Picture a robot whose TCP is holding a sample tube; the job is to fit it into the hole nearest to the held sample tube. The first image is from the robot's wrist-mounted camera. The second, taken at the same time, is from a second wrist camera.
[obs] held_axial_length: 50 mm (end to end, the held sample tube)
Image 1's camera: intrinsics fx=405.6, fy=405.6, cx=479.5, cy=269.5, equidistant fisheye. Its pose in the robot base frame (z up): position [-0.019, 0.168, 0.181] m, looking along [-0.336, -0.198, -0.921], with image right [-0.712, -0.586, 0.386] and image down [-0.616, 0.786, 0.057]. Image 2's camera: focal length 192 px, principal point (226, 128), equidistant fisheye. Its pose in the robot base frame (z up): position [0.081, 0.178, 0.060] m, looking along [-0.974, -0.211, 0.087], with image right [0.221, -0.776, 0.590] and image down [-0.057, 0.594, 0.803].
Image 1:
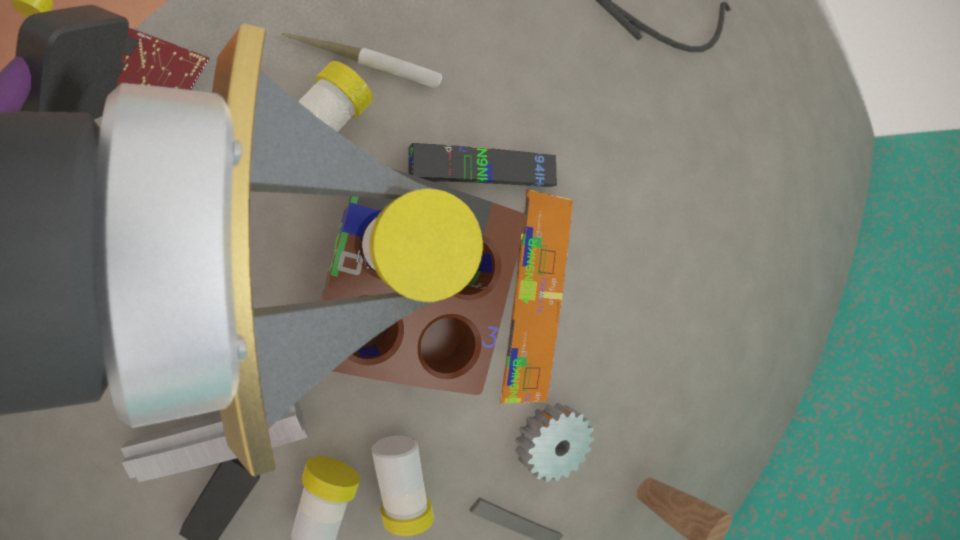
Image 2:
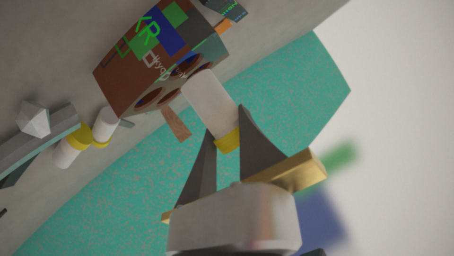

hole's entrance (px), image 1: (390, 244)
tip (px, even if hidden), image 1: (393, 244)
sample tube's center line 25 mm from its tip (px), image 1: (408, 244)
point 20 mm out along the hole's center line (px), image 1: (400, 244)
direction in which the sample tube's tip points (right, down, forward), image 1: [-0.38, -0.07, 0.92]
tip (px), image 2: (194, 78)
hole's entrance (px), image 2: (186, 67)
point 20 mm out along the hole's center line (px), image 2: (203, 90)
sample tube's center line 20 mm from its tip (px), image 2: (212, 103)
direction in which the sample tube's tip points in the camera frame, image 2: [-0.58, -0.81, -0.09]
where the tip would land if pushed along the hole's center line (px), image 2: (186, 67)
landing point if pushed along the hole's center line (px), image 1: (389, 244)
